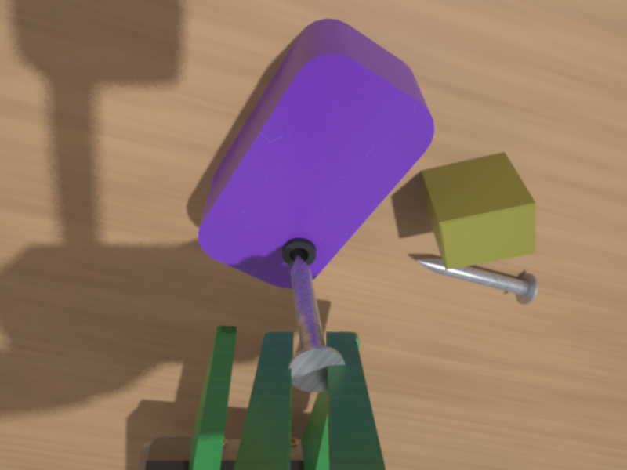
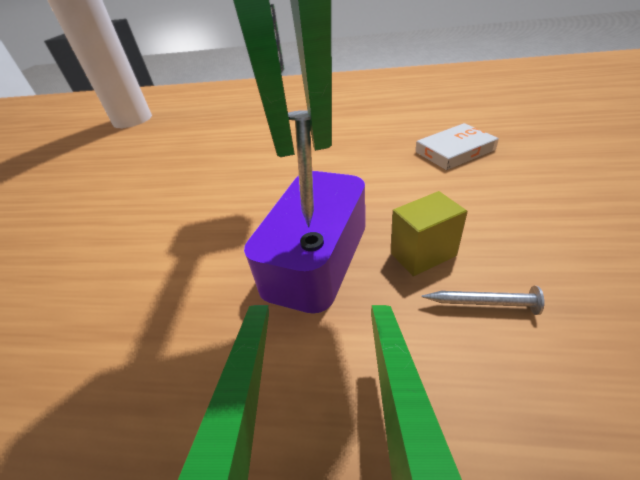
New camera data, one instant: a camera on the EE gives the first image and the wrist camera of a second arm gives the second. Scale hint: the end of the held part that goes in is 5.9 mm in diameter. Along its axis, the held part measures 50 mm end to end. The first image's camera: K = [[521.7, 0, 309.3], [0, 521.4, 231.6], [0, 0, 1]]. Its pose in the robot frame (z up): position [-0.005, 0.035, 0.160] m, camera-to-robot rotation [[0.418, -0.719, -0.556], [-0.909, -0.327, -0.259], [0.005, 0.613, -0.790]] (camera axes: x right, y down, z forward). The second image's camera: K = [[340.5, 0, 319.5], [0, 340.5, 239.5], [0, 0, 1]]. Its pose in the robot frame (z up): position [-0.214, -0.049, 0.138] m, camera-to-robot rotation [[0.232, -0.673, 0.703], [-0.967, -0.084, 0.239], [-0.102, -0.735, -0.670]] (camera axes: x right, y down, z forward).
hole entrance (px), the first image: (299, 255)
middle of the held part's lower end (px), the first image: (298, 256)
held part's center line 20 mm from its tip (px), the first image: (304, 294)
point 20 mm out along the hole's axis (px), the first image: (298, 300)
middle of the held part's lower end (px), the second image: (308, 226)
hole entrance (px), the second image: (311, 239)
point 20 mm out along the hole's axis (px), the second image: (306, 204)
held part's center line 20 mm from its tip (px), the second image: (306, 186)
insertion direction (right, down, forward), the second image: [0.10, 0.74, 0.67]
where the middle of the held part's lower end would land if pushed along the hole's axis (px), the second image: (310, 234)
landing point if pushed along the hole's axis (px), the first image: (298, 246)

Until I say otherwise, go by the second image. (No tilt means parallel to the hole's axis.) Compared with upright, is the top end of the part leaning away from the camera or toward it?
away

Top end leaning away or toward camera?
away

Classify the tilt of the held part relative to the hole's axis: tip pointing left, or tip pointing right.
left

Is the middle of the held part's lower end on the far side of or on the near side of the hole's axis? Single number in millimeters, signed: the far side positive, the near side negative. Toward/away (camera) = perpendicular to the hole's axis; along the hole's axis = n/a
3.6

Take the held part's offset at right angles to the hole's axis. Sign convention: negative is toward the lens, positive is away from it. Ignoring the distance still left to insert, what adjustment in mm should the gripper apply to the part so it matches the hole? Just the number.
-3.6
